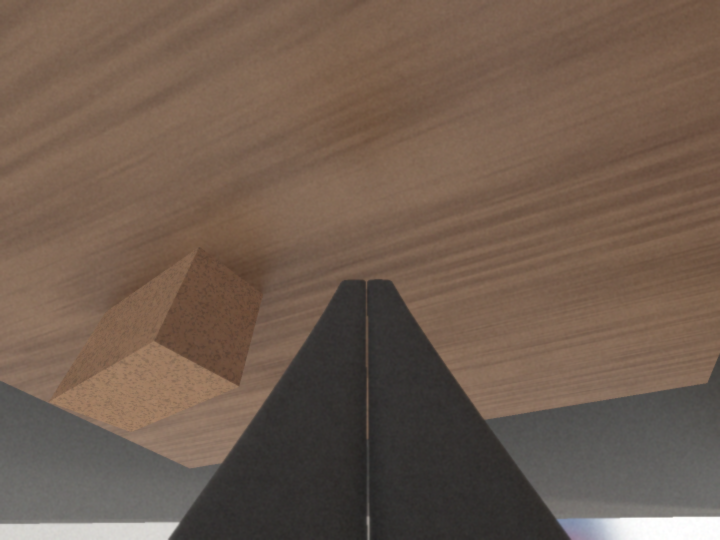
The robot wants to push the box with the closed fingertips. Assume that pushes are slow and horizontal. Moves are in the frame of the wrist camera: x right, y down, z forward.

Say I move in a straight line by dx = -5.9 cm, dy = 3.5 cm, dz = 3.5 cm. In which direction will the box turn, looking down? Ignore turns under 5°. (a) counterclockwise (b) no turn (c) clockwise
c

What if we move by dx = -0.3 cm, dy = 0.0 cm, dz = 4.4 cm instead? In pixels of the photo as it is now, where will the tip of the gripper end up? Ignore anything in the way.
(357, 282)

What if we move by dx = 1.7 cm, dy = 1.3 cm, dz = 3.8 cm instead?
(411, 319)

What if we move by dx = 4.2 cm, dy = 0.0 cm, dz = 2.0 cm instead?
(502, 286)
